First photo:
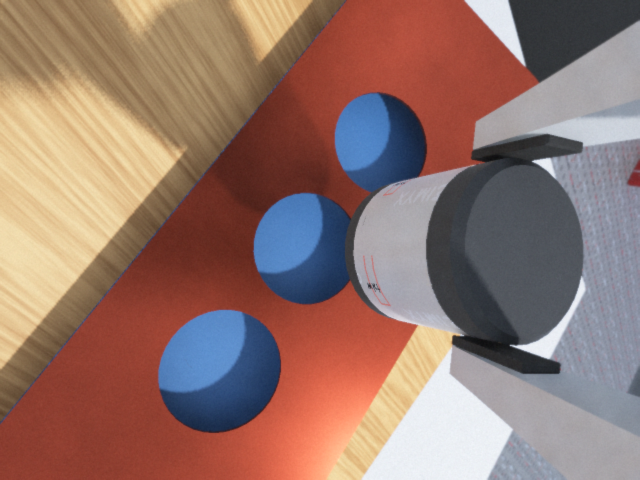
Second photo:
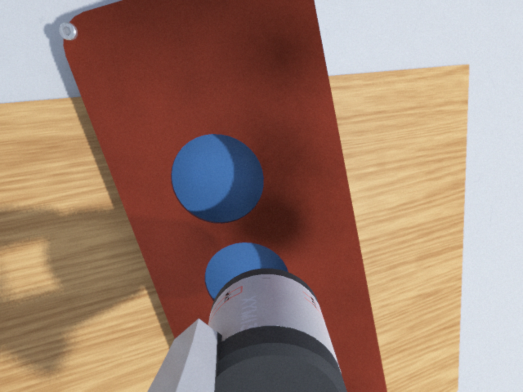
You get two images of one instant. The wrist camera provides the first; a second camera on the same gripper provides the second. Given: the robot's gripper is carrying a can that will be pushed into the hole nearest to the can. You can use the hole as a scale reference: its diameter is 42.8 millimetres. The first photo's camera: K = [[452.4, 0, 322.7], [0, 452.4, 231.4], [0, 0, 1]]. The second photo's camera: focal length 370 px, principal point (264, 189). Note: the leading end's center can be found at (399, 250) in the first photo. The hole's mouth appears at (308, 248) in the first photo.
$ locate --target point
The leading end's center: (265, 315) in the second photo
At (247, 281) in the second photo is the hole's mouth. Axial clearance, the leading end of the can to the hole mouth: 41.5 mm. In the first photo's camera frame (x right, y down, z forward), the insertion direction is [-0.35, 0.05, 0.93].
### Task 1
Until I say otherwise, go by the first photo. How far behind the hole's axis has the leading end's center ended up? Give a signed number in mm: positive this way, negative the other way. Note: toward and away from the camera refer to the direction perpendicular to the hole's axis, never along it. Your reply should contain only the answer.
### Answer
+15.6
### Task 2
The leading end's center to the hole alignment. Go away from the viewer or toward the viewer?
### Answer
Toward
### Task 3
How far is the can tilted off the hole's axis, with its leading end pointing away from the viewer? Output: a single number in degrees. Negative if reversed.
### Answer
-6
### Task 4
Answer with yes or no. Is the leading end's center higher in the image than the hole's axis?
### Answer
No
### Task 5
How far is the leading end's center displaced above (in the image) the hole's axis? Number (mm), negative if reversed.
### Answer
-1.7
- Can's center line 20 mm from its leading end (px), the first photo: (444, 250)
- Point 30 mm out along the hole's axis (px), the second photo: (240, 320)
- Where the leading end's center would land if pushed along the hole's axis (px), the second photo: (269, 261)
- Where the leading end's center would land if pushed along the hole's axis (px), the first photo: (346, 251)
